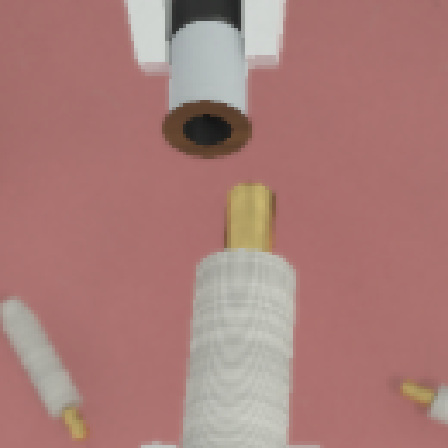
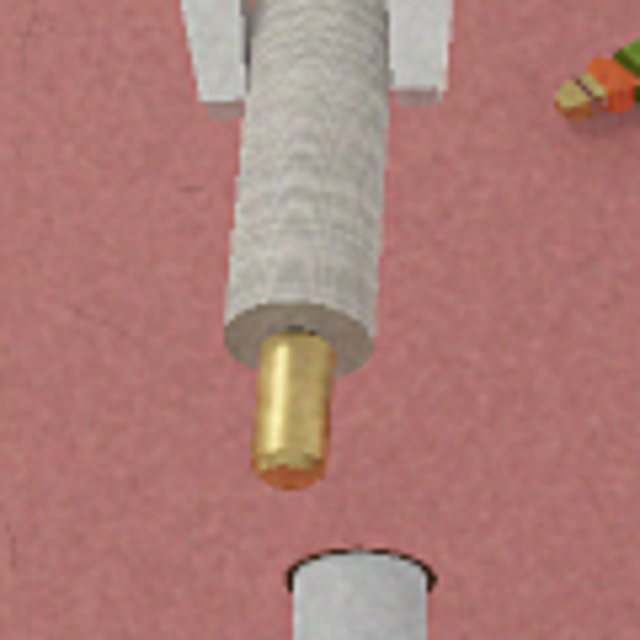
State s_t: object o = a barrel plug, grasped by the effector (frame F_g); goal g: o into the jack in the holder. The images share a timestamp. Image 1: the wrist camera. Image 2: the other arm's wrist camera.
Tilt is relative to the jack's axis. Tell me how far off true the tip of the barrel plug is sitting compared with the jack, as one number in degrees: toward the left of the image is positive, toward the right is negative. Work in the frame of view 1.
-2.9°
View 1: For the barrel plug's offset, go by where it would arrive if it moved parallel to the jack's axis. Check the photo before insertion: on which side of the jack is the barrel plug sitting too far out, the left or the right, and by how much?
The right, 5.3 mm
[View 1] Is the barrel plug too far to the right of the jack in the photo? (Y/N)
Y
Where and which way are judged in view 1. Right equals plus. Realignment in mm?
-5.3 mm
